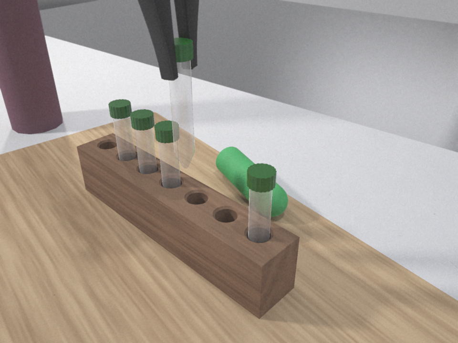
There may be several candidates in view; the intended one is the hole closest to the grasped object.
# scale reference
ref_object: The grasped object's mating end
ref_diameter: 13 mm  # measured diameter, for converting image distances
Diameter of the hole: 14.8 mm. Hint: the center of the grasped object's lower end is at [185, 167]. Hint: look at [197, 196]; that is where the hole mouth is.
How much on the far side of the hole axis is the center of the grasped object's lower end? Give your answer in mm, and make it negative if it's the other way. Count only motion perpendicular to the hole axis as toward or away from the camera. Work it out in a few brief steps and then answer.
Tip at [185, 167], hole at [197, 196]
Gap along the axis ≈ 25.6 mm
Pushed straight in, it lands at [187, 199]
Its miss has a component of 2.2 px toward the camera
Scale that way ≈ 0.85 px/mm
Offset = 2.2 / 0.85 = 2.6 mm
=> -2.6

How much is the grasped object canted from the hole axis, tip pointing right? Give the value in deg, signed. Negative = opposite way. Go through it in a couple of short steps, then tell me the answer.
Tip at [185, 167]
50 mm back along its center line: [181, 93]
If it were straight, that would be at [181, 93]
The difference has a component of 0.0 px left
At about 1.73 px/mm, that's 0.0 / 1.73 = 0.0 mm
Its back end leans asin(0.0 / 50) = 0° that way
=> 0
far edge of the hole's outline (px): [196, 190]
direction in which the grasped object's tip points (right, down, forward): [0.00, 0.85, 0.52]
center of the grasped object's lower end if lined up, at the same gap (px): [195, 164]
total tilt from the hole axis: 0°
